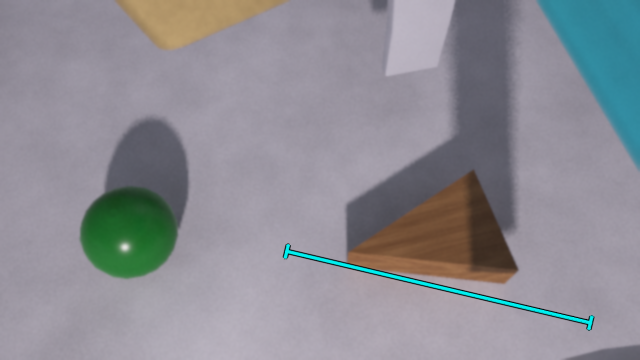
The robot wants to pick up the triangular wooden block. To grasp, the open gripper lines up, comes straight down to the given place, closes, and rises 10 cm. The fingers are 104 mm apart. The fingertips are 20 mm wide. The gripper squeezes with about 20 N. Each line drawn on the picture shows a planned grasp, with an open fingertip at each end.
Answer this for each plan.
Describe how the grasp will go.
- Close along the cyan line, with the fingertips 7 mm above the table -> It's held firmly, and lifts cleanly.
